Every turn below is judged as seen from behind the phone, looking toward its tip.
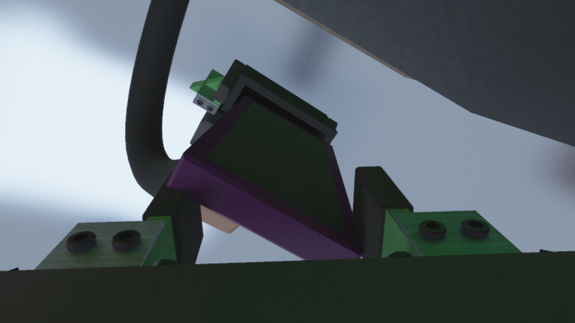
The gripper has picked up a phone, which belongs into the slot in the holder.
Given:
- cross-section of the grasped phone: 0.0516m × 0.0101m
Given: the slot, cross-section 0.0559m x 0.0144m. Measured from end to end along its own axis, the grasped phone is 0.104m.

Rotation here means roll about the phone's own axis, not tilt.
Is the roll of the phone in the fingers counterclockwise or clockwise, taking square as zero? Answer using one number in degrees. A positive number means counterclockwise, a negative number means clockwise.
-31
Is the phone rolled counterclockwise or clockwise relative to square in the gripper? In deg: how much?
clockwise, 31°
